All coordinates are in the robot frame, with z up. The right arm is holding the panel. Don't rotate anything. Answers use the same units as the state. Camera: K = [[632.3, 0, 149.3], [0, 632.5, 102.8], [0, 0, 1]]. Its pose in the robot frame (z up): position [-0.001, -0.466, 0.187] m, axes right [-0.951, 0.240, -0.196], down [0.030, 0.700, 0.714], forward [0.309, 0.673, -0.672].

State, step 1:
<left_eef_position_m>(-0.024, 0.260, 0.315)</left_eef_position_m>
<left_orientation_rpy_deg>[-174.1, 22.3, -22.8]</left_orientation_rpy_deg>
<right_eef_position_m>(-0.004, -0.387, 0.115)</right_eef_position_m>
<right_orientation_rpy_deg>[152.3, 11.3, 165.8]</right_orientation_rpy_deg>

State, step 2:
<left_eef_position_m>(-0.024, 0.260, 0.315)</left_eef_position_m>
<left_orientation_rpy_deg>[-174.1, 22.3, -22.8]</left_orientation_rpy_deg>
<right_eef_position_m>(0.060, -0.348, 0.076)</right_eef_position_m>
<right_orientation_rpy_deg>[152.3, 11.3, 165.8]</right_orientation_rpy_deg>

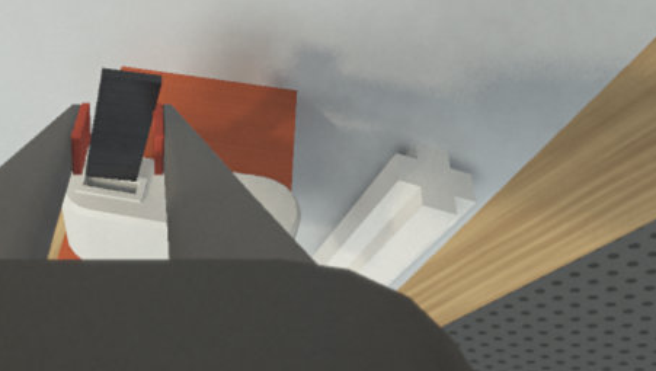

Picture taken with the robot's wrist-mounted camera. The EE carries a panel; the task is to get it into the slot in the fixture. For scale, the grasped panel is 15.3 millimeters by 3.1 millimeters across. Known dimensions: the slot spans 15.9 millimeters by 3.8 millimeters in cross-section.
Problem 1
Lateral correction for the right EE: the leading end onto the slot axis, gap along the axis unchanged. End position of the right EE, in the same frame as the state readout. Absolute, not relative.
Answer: (0.060, -0.348, 0.077)
